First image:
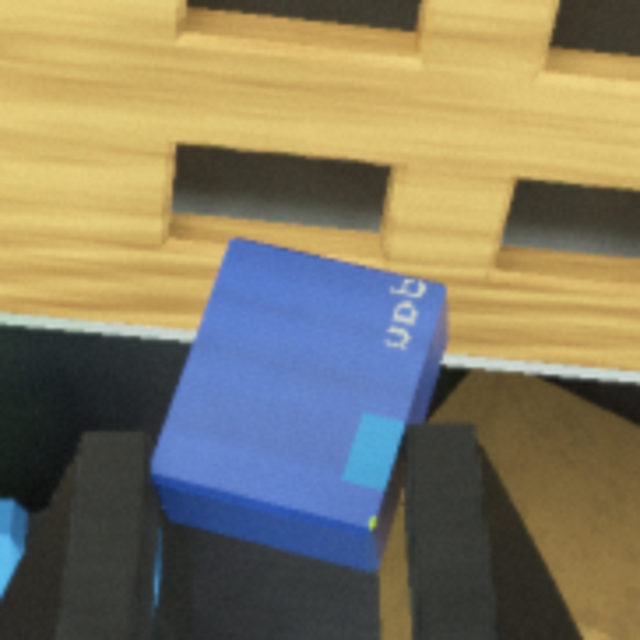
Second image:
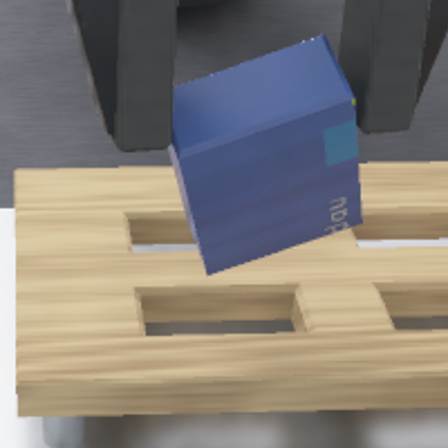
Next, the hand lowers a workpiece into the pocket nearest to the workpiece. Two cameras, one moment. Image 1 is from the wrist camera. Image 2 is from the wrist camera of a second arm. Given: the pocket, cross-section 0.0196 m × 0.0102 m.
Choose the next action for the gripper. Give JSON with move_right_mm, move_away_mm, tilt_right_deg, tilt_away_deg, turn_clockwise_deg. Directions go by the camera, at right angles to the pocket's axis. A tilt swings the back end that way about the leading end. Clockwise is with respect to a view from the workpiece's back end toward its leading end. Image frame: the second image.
{"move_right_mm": -5.1, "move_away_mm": -1.8, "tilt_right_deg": 9, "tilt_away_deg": 28, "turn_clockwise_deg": 8}
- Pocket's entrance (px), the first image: (281, 207)
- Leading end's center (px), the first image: (343, 284)
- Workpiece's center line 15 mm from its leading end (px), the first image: (291, 441)
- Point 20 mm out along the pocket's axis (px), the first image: (279, 353)
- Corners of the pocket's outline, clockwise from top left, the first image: (175, 147), (398, 170), (380, 264), (168, 243)
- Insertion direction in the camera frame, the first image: [0.00, -0.74, 0.67]
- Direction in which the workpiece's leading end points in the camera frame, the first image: [0.29, -0.91, 0.29]
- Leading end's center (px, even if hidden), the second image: (272, 222)
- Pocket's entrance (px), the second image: (222, 309)
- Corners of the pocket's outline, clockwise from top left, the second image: (139, 289), (295, 286), (309, 329), (146, 332)
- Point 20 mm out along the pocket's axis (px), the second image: (234, 156)
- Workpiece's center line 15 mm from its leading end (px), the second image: (259, 141)
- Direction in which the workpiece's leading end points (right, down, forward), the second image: [0.23, 0.43, 0.87]
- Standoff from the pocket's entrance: 11 mm
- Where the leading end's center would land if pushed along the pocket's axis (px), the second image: (264, 304)
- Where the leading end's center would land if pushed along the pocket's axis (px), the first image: (341, 206)
